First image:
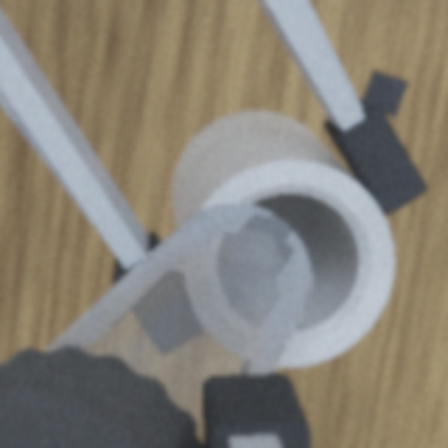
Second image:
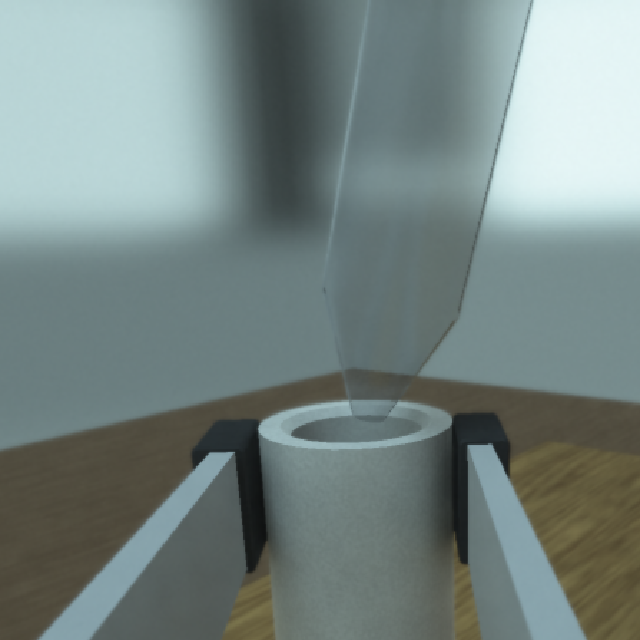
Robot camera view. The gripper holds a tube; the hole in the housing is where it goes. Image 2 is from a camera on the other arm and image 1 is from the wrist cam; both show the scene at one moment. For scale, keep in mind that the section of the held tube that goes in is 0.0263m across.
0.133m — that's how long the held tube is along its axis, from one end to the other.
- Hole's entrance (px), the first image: (289, 266)
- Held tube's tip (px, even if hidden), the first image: (259, 248)
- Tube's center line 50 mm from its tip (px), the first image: (204, 320)
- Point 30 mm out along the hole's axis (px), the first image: (308, 305)
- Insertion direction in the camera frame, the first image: [-0.08, -0.31, 0.95]
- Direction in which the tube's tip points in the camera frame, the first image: [0.18, -0.31, 0.93]
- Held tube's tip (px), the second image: (368, 415)
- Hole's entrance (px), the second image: (356, 421)
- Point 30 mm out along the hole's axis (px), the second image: (349, 275)
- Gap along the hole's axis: 3 mm
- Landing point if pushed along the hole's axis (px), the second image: (369, 429)
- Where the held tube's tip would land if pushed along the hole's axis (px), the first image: (258, 245)
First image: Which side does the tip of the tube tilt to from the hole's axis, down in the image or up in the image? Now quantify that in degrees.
Up, 1 degree
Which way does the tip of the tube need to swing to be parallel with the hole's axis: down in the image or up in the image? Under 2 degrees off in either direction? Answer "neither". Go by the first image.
neither
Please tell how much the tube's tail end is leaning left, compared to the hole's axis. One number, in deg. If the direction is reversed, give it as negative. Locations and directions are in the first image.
15
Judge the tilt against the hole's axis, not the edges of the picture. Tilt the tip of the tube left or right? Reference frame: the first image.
Left
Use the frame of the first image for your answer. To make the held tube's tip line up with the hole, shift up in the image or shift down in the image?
Down
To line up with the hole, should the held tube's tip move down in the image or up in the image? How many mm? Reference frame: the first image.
Down, 4 mm
